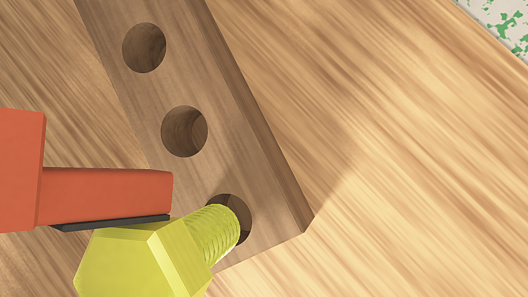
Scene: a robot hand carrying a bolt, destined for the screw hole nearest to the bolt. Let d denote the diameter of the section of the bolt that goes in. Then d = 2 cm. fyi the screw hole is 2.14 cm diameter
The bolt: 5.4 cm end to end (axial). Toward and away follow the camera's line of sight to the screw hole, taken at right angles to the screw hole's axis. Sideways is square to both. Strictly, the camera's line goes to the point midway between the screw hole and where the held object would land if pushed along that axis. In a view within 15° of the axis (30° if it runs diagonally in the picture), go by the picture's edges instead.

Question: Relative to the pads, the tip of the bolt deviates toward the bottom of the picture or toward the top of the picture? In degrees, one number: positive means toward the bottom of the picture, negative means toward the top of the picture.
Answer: -8
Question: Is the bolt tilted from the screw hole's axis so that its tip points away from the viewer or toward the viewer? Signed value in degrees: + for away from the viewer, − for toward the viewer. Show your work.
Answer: Tip at [218, 227]
50 mm back along its center line: [134, 284]
If it were straight, that would be at [143, 270]
The difference has a component of 14.6 px away from the viewer
At about 3.33 px/mm, that's 14.6 / 3.33 = 4.4 mm
Its rear end leans asin(4.4 / 50) = 5° that way, so its tip points toward the viewer
=> -5
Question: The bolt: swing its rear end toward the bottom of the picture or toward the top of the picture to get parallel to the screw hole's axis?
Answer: Up
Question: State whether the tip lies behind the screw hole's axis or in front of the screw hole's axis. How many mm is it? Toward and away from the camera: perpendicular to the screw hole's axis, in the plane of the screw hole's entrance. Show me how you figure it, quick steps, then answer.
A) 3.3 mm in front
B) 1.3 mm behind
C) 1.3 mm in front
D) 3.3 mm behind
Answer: Tip at [218, 227], screw hole at [226, 220]
Gap along the axis ≈ 2.5 mm
Pushed straight in, it lands at [220, 226]
Its miss has a component of 7.7 px away from the viewer
Scale that way ≈ 2.33 px/mm
Offset = 7.7 / 2.33 = 3.3 mm
=> D
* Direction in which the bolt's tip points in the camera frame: [0.32, -0.09, 0.94]
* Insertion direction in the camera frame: [0.26, -0.01, 0.96]
